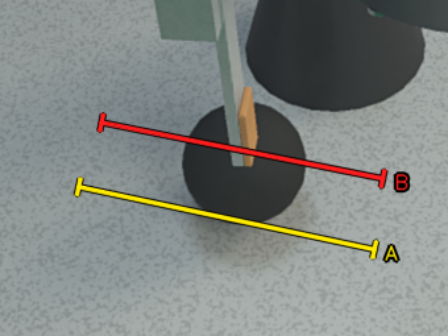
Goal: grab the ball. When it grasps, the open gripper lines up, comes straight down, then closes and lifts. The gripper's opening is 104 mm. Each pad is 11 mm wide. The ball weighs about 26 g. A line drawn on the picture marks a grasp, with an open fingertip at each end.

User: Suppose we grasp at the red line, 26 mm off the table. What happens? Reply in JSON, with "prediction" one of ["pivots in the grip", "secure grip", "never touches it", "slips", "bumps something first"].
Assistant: {"prediction": "secure grip"}
